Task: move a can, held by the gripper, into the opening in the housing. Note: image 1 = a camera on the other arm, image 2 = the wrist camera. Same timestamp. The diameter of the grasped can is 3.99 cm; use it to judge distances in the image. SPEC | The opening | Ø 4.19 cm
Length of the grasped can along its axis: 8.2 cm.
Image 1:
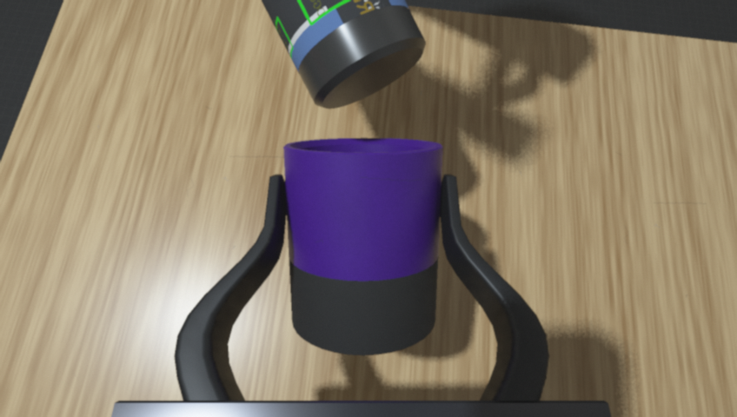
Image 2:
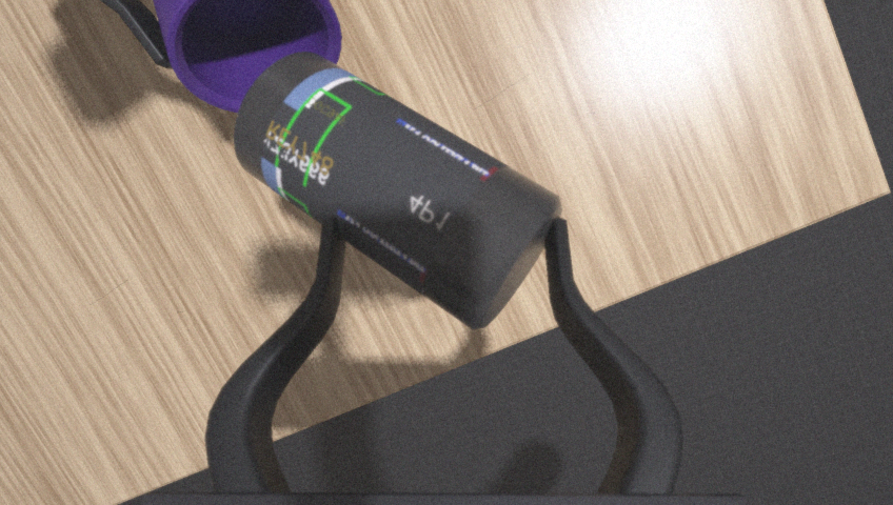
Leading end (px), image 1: (372, 80)
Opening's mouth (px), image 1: (363, 144)
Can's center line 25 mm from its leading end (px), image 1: (336, 10)
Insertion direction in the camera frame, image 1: [0.00, 0.97, 0.24]
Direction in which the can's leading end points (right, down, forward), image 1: [0.46, 0.89, 0.02]
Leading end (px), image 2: (284, 115)
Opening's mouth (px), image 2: (261, 51)
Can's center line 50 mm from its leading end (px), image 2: (420, 202)
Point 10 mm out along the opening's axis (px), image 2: (270, 74)
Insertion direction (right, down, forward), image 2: [-0.40, -0.82, 0.41]
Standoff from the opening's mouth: 19.6 mm
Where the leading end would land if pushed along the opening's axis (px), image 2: (267, 69)
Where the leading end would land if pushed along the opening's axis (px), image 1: (372, 142)

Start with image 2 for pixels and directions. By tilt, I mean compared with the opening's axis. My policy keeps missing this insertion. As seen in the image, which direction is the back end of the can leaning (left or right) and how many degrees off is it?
Right, 30 degrees

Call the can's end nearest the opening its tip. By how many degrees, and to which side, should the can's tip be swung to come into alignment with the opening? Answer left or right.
30 degrees, right

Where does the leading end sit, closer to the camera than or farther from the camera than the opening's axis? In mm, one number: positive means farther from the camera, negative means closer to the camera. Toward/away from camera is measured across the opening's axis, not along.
7.0

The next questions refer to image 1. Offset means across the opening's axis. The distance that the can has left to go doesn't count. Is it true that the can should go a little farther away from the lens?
No

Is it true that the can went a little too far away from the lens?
Yes

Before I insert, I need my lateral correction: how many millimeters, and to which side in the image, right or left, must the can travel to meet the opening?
3.0 mm, left

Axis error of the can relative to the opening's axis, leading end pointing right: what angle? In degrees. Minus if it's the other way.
27

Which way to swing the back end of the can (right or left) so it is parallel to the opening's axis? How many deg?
Right, 27°
